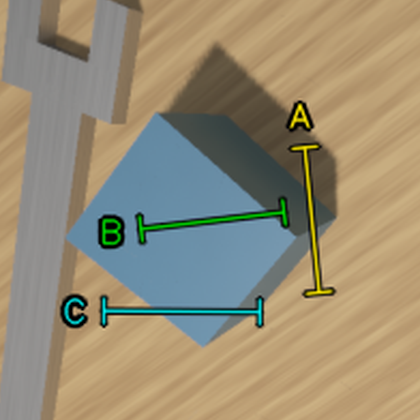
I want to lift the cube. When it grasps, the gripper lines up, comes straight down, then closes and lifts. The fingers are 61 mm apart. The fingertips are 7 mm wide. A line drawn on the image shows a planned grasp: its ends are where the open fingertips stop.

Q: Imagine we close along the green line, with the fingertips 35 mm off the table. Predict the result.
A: A finger hits the cube on the way in.
